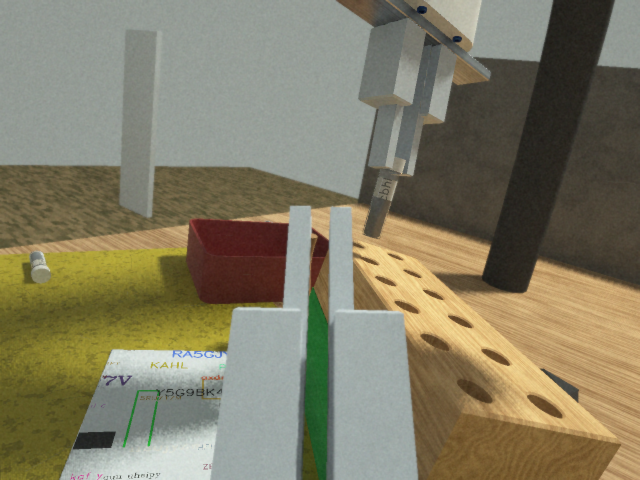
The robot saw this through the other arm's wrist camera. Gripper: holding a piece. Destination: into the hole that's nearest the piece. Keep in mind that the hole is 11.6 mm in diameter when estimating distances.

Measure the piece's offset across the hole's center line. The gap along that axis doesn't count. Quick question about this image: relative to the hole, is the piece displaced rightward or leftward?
It's displaced leftward.
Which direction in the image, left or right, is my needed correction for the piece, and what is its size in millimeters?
Right, 4.3 mm
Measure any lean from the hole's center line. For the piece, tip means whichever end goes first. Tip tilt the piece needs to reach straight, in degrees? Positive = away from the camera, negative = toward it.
+5°
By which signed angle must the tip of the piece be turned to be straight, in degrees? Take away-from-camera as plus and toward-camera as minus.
+5°
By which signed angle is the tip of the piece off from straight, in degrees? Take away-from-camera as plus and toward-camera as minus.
-5°
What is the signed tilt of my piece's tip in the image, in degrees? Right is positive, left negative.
6°
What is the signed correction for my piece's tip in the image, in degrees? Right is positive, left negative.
-6°
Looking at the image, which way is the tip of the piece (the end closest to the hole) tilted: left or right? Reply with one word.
right
